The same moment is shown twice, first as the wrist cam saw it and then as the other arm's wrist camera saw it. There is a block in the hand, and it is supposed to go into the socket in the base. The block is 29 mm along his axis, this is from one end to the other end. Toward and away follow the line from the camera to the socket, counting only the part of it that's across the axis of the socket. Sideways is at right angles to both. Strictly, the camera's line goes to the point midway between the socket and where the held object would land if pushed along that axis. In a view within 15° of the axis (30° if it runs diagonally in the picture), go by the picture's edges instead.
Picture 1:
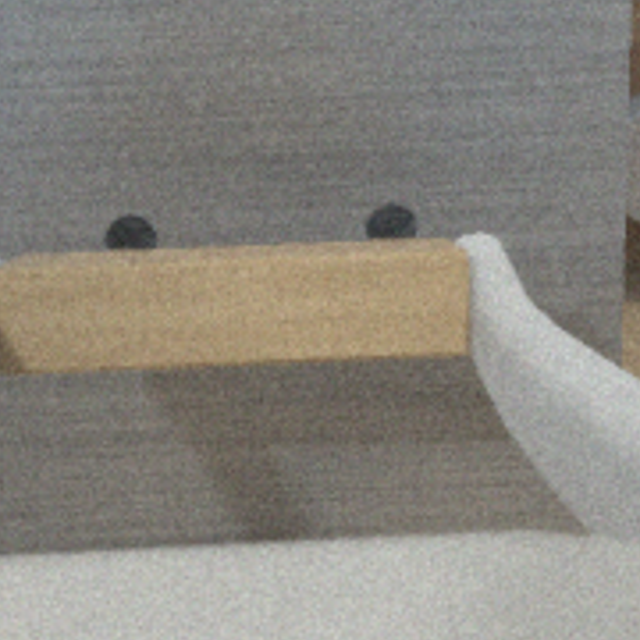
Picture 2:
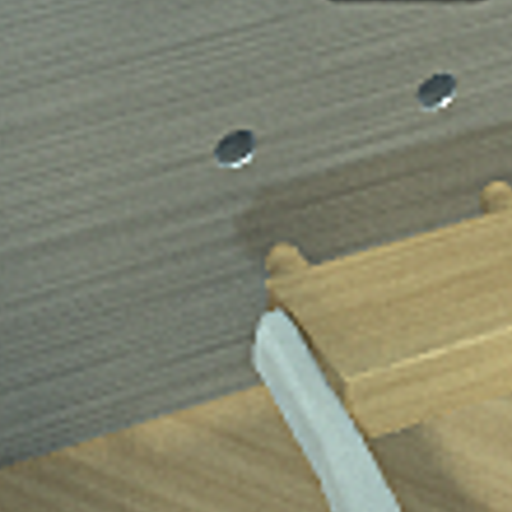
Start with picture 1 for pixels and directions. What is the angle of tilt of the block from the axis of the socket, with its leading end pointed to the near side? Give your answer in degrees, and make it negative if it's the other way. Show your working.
Leading end at (235, 285)
20 mm back along its center line: (233, 303)
If it were straight, that would be at (239, 361)
The difference has a component of 55.8 px to the near side
At about 11.52 px/mm, that's 55.8 / 11.52 = 4.8 mm
Its back end leans asin(4.8 / 20) = 14° that way, so its leading end points to the far side
Final answer: -14
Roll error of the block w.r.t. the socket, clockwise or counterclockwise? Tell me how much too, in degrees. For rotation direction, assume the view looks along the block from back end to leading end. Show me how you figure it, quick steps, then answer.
Across its leading end, its midline runs from (69, 292) to (400, 278)
Matched to the socket, that would run from (69, 292) to (400, 278)
So it's rolled about 0°
Final answer: 0°
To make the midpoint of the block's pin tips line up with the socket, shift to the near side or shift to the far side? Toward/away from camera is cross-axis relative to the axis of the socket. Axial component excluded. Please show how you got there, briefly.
Picture 1: leading end at (235, 285), socket at (261, 235)
Picture 2: leading end at (387, 225), socket at (337, 119)
Let g be the gap along the axis, d the offset away from picture 1's camera, and s the offset to the right in picture 1
s ≈ -2.9 mm
In picture 1 it looks 4.3 mm out along the axis: 0.29 g + 0.96 d + 0.02 s = 4.3
In picture 2 it looks 12.9 mm out along the axis: 0.76 g + 0.59 d + 0.28 s = 12.9
Solving: g = 19.0 mm, d = -1.2 mm
Final answer: Far side
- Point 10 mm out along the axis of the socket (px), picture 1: (264, 265)
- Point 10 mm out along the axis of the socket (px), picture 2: (374, 173)
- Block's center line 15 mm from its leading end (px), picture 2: (448, 292)
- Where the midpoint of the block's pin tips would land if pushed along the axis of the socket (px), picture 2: (316, 119)
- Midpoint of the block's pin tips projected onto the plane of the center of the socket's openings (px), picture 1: (232, 226)
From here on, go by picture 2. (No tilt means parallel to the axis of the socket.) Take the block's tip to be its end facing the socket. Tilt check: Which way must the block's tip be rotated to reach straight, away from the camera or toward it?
The tip must be rotated 13° toward the camera.
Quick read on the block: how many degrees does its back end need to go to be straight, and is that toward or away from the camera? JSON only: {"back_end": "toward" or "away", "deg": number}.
{"back_end": "away", "deg": 13}
